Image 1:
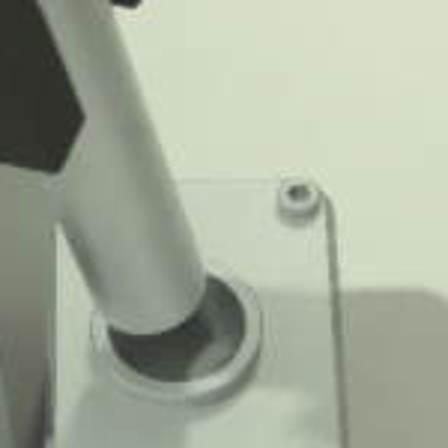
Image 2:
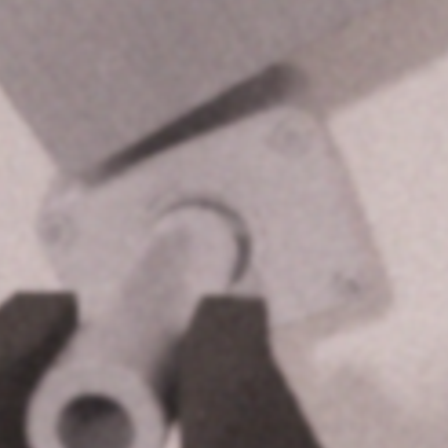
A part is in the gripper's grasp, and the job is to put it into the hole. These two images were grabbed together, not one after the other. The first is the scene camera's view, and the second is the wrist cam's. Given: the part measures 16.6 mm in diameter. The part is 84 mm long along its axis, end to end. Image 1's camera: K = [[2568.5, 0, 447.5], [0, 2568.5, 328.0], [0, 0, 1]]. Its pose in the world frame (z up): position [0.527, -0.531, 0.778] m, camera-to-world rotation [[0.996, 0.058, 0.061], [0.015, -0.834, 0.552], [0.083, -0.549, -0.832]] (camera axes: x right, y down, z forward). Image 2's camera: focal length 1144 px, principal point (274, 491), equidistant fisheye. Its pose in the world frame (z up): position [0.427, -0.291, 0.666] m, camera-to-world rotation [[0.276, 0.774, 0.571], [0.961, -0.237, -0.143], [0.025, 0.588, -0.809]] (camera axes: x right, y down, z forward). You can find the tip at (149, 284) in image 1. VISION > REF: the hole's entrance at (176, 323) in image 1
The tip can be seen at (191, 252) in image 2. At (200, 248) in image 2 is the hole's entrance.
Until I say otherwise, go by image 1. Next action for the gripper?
Swing the part's back end 11° right, pivoting on its tip. Move the part 3.8 mm right. Then guide it straight in.
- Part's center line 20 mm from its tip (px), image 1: (118, 206)
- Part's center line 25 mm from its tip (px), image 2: (170, 289)
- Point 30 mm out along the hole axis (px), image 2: (194, 320)
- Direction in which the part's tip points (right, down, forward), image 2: [0.06, -0.43, 0.90]
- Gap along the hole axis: 10.0 mm
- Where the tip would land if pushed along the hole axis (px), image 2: (193, 230)
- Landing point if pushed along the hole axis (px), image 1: (150, 323)
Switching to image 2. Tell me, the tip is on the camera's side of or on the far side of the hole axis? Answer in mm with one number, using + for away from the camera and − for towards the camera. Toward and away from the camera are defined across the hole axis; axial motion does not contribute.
-3.5
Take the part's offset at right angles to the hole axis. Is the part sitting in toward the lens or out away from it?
in
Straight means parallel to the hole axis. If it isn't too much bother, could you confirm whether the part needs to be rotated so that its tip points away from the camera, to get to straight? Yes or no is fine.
No
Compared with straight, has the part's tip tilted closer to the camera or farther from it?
Farther from the camera.
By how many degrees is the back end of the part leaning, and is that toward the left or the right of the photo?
6°, toward the left.
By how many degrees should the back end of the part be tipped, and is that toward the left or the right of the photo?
6°, toward the right.
